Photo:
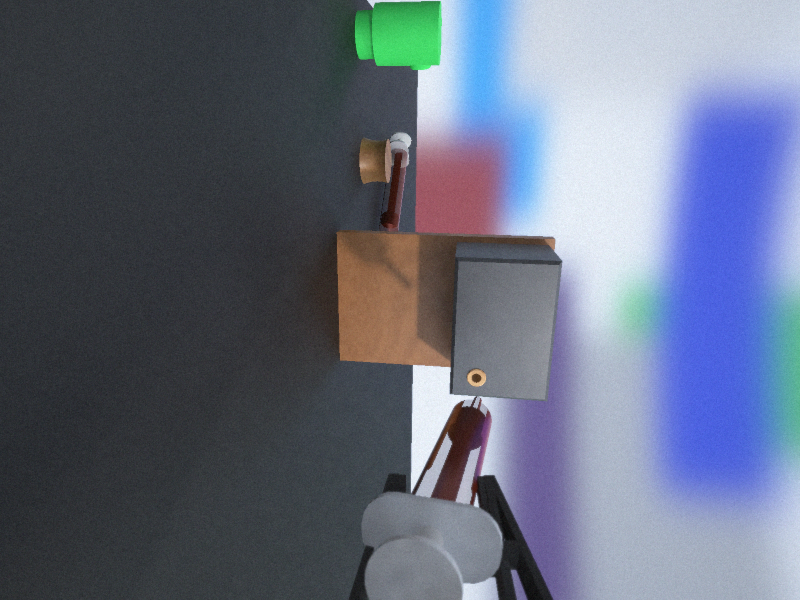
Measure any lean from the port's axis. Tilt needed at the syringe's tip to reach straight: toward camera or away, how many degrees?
Toward, 12°
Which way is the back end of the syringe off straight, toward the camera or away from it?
Toward the camera, by 12°.
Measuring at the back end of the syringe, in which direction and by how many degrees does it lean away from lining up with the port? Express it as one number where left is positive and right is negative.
+6°
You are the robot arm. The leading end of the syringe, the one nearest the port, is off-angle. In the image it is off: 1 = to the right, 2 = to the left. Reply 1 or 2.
1
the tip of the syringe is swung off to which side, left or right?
right
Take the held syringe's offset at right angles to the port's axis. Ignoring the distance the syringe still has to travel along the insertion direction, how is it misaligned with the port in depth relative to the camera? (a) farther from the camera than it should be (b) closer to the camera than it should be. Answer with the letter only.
b
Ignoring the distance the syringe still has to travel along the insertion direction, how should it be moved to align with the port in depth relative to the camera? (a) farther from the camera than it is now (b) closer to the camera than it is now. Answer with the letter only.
a
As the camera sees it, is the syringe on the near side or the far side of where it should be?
the near side
